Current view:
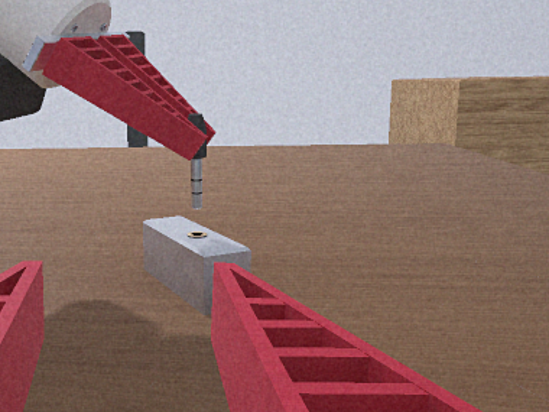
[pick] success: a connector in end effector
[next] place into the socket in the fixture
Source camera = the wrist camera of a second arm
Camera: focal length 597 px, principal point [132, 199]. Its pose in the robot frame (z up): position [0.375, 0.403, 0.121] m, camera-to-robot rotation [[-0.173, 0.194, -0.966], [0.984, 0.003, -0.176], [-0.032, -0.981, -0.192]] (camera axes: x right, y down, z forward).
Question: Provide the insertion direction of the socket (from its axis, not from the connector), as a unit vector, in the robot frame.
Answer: [0.00, 0.00, -1.00]

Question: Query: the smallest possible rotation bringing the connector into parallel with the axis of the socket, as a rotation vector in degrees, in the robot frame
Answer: [0, -5, 0]

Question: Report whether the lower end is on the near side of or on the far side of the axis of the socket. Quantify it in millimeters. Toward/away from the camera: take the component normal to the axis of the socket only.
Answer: Unclear from this view: probably between 2.0 mm to the near side and 12.0 mm to the far side. I'd look again from closer, or from another side.

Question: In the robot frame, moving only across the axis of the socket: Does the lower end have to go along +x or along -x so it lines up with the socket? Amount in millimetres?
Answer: Hard to tell from this view: probably between 7.0 mm -x and 7.0 mm +x. A closer look or another angle would help.

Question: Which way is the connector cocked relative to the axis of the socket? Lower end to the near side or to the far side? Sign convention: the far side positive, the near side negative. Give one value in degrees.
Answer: 5

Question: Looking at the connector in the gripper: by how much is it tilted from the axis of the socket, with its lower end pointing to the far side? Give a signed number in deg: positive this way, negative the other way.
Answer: 5

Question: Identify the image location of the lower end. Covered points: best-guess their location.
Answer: [197, 208]

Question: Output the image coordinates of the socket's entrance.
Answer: [197, 234]

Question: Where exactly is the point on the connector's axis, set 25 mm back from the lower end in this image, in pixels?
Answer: [196, 165]

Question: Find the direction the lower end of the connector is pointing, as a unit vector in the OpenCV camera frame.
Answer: [0.04, 0.96, 0.27]

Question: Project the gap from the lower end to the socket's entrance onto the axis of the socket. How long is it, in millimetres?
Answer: 14.4 mm

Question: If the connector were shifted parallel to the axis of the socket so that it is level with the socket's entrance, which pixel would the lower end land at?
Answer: [197, 232]

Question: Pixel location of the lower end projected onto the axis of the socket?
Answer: [196, 209]

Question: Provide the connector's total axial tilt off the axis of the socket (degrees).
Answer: 5°
